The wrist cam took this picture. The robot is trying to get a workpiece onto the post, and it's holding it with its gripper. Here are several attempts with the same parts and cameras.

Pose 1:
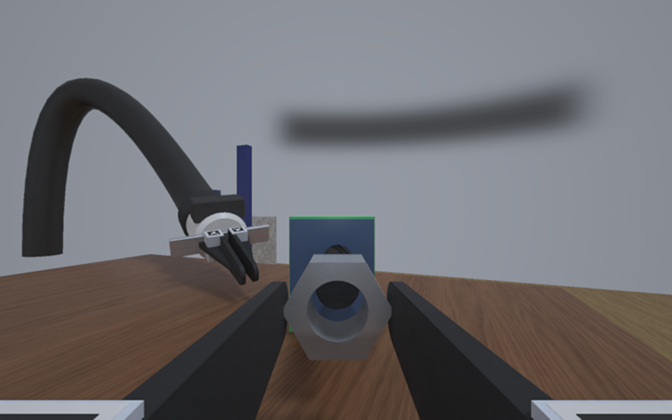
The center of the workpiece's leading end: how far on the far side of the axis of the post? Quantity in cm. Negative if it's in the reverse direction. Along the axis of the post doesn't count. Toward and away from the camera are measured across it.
0.00

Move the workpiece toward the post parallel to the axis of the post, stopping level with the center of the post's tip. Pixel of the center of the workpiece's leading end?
(337, 287)

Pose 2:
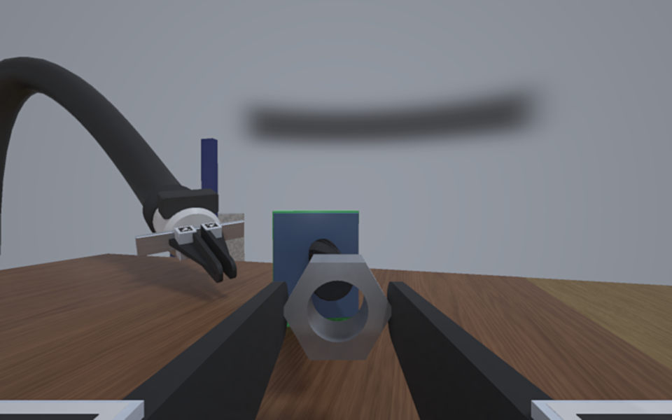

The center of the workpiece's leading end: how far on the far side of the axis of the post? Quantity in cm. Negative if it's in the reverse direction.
0.34

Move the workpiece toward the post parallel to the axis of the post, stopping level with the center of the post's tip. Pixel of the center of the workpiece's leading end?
(334, 286)

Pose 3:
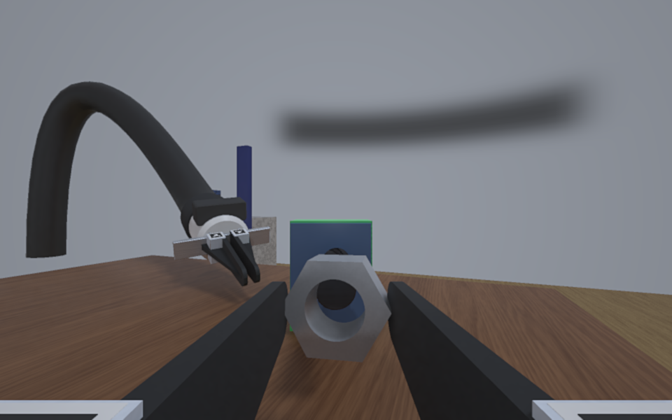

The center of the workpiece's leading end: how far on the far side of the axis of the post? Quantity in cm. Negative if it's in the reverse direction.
-0.30

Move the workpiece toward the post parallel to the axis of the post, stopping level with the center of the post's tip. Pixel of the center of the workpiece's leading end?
(341, 283)

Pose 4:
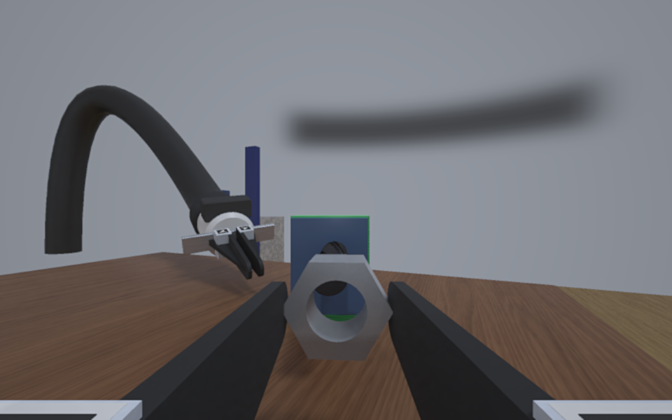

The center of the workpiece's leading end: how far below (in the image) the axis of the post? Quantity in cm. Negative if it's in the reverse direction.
0.04

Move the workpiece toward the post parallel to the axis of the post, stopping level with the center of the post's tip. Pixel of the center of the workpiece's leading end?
(340, 277)

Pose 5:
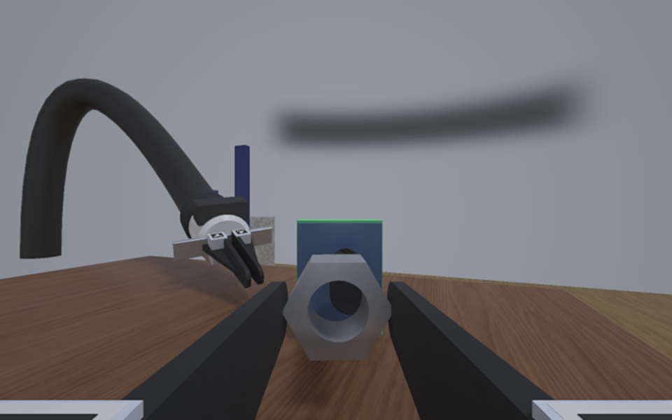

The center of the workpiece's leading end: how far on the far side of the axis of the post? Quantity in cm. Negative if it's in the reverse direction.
-0.33

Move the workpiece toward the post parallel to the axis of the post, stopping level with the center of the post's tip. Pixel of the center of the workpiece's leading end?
(336, 287)
